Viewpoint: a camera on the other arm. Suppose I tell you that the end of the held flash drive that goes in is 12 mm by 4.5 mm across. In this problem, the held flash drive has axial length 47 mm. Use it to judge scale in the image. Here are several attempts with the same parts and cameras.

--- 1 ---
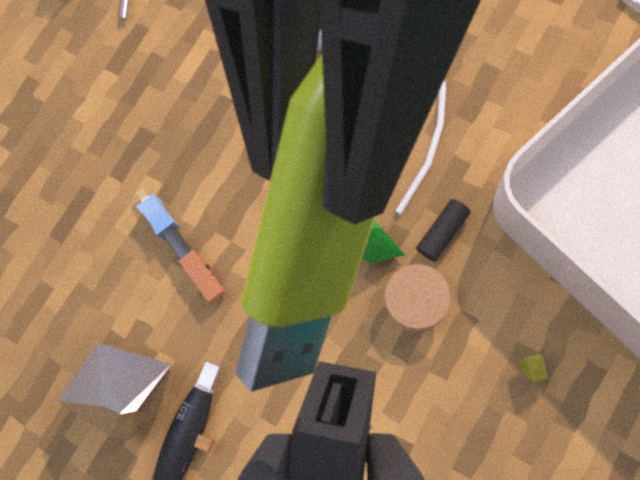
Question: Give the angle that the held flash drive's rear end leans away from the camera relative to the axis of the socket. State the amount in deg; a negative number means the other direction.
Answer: 2
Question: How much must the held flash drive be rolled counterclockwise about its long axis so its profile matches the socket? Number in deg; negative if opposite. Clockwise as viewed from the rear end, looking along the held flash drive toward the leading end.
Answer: 38
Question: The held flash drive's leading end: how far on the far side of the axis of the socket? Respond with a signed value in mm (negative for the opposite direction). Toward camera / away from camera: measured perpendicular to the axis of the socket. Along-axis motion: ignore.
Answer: -7
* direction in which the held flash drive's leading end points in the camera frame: [-0.26, 0.88, 0.39]

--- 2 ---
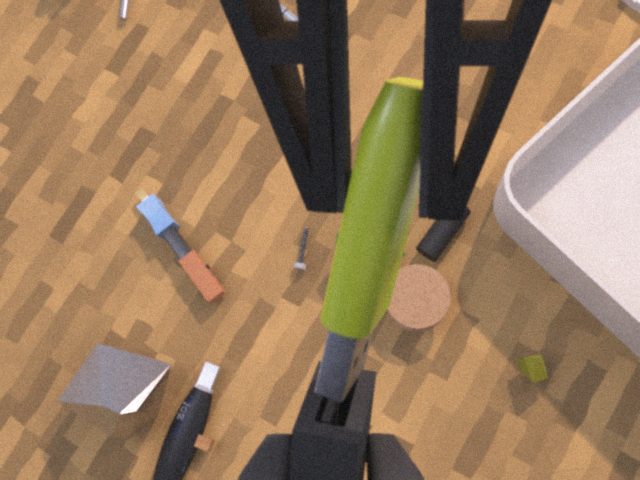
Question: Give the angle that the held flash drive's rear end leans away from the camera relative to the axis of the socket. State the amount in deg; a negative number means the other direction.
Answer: 5
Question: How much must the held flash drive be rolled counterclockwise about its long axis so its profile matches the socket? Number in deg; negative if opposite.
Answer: 9
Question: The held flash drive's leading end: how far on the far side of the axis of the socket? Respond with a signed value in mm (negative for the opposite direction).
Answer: -2
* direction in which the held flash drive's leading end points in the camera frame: [-0.19, 0.91, 0.36]

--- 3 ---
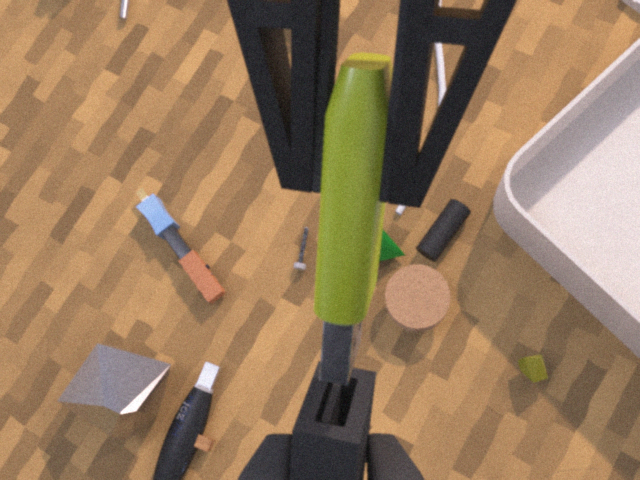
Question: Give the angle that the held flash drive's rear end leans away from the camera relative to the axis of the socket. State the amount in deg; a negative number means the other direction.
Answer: 0
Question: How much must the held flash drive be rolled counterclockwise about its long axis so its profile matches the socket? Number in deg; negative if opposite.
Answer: 0
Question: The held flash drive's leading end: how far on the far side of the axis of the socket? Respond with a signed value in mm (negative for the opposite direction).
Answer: 0
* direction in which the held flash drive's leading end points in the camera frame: [-0.06, 0.90, 0.44]

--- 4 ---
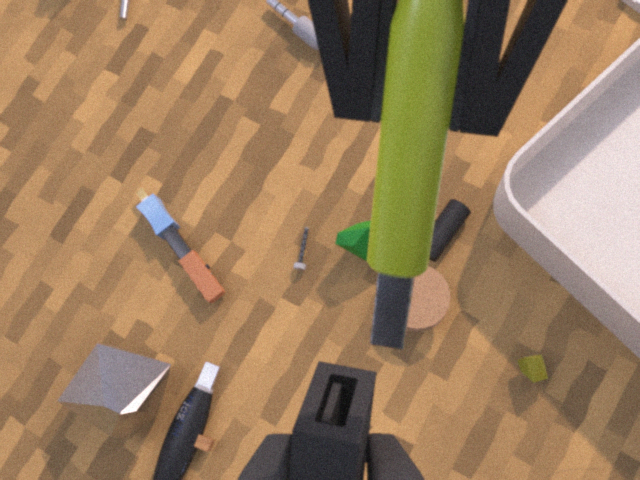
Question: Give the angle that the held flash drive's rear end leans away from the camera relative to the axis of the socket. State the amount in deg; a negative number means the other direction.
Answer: 0
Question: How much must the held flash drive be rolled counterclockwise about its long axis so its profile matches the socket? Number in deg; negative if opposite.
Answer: 0
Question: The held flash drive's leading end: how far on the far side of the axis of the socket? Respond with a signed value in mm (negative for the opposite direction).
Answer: -6
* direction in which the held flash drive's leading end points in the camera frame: [-0.06, 0.90, 0.44]

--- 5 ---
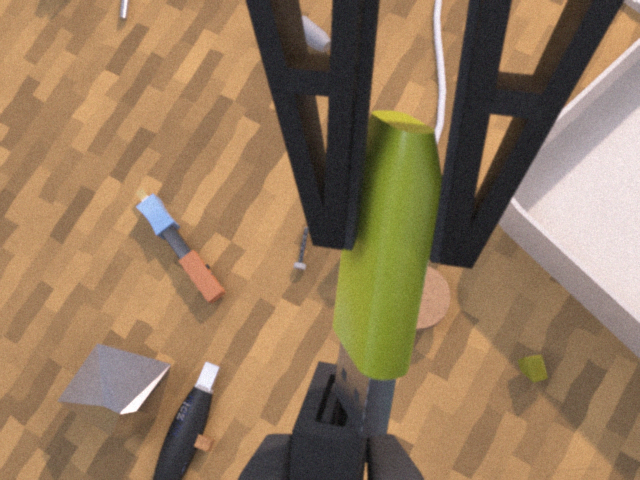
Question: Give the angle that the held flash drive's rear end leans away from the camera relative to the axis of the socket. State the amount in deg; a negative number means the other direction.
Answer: 2
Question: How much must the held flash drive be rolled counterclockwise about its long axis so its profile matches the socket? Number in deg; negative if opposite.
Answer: -32
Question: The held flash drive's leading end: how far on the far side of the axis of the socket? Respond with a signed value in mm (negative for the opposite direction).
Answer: -3
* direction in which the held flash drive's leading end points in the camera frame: [-0.09, 0.91, 0.41]

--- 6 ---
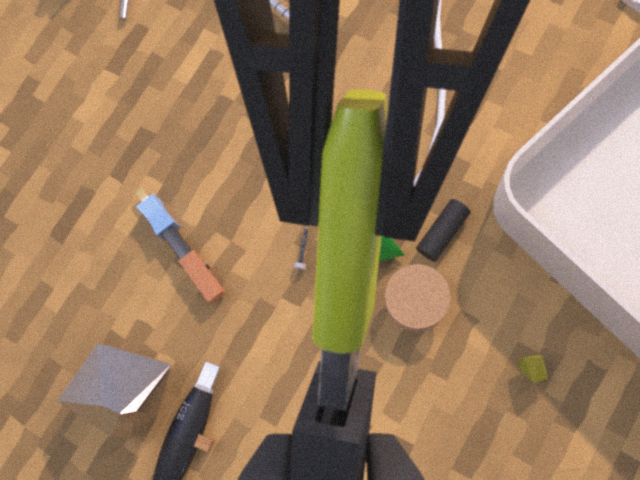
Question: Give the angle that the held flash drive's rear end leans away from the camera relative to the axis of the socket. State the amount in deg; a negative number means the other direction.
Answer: 0
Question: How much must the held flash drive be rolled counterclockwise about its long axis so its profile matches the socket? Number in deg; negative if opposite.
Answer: 0
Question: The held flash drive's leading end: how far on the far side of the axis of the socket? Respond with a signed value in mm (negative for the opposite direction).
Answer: 0
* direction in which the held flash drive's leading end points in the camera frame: [-0.05, 0.90, 0.44]

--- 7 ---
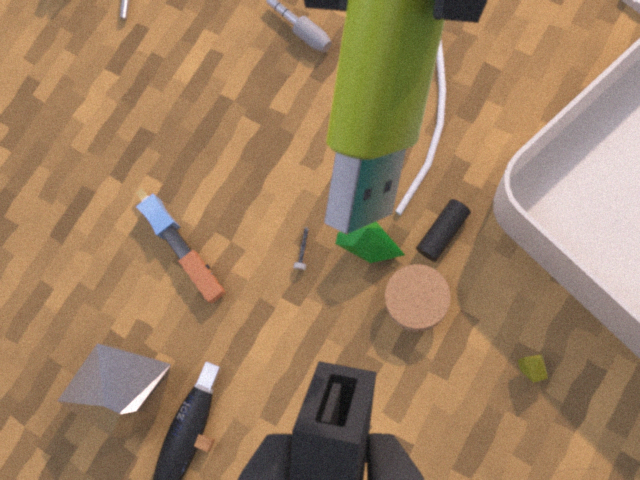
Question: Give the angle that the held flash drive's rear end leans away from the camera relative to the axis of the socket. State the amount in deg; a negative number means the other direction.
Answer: 0
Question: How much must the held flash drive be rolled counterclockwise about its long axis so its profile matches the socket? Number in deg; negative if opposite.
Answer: 27
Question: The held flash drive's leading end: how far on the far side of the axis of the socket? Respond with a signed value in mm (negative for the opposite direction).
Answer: 6
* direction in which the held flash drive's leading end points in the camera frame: [-0.14, 0.88, 0.45]
